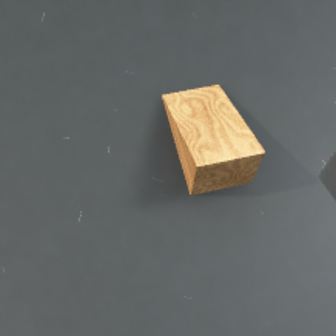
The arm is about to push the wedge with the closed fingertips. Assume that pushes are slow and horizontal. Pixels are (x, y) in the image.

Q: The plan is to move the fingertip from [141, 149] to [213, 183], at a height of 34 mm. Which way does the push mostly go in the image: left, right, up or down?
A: right

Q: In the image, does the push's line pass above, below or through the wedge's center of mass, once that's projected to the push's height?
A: Below it

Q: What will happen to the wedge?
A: It slides, and turns counterclockwise by about 20° (seen from above).
